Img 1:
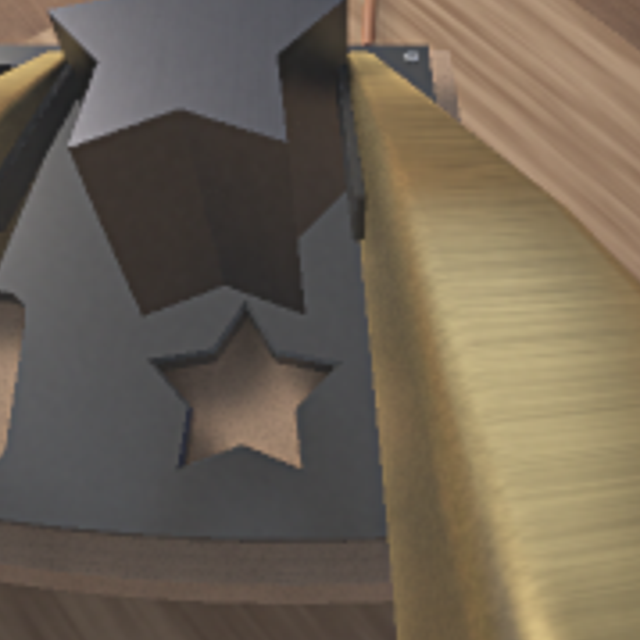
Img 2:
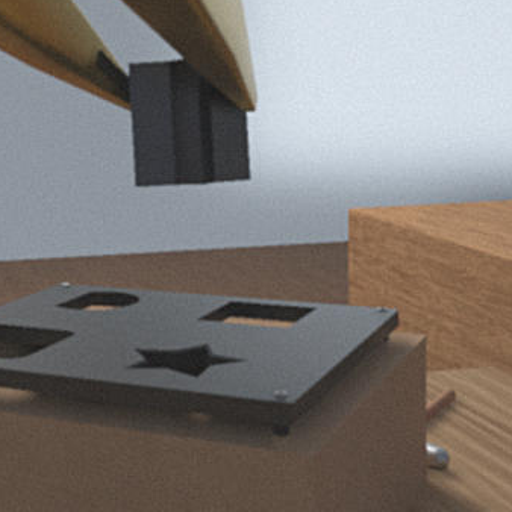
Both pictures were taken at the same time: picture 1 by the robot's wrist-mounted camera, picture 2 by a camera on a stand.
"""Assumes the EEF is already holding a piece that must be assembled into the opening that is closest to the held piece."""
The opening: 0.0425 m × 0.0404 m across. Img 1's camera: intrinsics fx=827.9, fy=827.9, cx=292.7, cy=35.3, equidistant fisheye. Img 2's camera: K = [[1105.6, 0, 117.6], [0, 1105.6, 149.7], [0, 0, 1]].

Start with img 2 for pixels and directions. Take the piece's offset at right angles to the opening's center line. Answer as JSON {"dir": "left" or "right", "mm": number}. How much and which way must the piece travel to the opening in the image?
{"dir": "left", "mm": 4.0}
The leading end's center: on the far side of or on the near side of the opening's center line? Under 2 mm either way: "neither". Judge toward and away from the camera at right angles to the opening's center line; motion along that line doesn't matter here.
far side
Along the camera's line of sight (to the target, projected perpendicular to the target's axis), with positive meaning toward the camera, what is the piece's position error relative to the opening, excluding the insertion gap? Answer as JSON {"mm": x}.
{"mm": -8.3}
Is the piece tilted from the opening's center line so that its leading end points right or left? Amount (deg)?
right, 2 degrees
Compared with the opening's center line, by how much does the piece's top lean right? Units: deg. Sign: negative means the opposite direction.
-2
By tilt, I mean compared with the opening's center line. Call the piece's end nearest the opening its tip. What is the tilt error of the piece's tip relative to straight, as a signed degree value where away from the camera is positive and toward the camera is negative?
-4°
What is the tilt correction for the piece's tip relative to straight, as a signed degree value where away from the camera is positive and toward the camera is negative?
+4°
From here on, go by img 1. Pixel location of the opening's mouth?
(243, 392)
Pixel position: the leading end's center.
(228, 223)
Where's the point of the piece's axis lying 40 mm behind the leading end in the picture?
(192, 58)
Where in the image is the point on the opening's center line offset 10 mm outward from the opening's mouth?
(241, 377)
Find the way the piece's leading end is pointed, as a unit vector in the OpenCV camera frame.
[0.06, 0.72, 0.69]
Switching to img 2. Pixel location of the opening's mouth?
(182, 359)
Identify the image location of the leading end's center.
(189, 183)
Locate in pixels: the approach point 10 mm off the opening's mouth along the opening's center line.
(181, 331)
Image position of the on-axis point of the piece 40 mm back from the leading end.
(183, 72)
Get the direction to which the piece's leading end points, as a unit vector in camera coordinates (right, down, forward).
[0.06, 1.00, 0.00]
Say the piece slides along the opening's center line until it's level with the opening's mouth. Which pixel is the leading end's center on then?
(192, 353)
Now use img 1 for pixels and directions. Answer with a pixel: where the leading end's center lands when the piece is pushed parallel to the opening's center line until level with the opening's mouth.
(246, 355)
